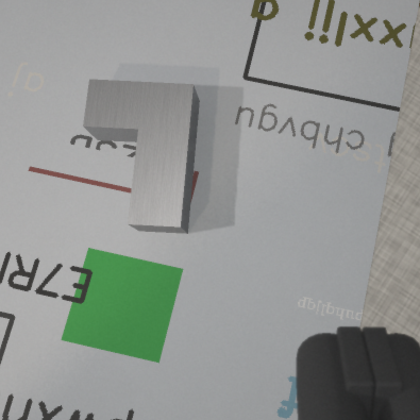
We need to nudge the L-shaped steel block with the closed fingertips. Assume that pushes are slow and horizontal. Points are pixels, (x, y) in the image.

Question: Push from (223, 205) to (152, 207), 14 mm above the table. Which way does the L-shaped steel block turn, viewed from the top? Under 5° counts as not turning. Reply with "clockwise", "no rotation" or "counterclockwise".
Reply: clockwise
